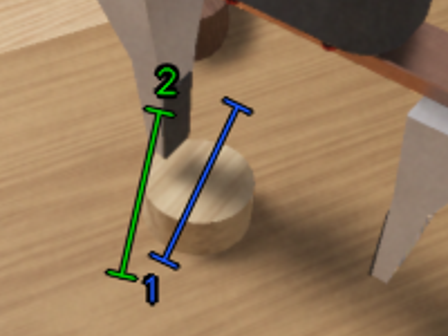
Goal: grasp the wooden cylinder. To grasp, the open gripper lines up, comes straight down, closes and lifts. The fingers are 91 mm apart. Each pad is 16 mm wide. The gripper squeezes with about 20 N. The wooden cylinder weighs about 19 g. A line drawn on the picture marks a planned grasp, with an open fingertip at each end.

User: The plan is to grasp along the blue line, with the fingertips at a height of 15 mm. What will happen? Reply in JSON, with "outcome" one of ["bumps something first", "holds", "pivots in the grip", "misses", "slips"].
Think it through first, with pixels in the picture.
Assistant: Open fingertips: (164, 260) and (237, 106)
Way in: clear.
The fingers overlap it by 6 mm from their tips.
Width at the pads: 44 mm
Once gripped, the pads press on it head-on.
Weight: about 19 g
Center of mass: (197, 196), 0 mm horizontally from the middle of where it's gripped
The pads can hold that.
Answer: {"outcome": "holds"}
